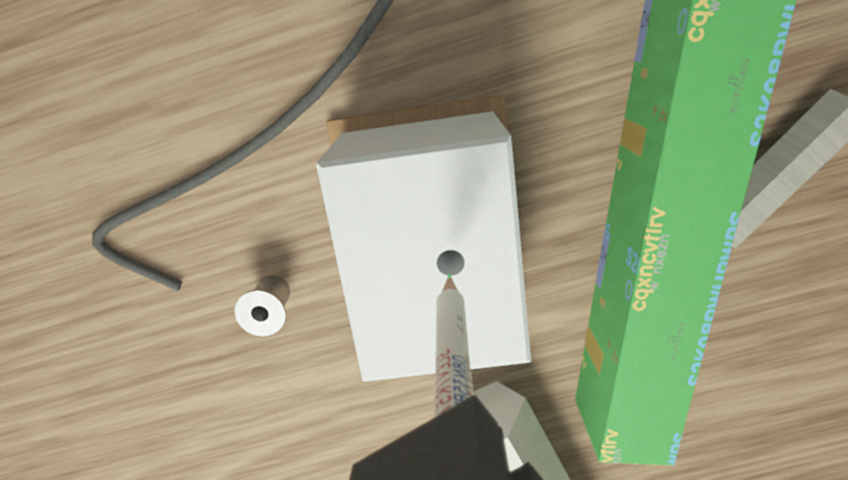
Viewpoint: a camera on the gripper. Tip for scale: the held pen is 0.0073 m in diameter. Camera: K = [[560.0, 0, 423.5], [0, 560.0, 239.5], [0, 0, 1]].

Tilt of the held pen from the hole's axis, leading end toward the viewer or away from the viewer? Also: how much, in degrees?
0°
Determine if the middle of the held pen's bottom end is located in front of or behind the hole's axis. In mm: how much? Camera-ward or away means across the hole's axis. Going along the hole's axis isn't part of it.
behind, 0.3 mm
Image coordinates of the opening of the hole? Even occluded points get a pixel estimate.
[450, 262]
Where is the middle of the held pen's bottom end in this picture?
[449, 274]
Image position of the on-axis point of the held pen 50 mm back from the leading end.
[453, 380]
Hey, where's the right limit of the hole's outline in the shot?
[465, 261]
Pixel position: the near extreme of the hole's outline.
[449, 249]
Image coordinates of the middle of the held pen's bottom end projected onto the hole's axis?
[451, 273]
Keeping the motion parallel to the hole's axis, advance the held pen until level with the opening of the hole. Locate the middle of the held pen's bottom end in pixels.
[448, 264]
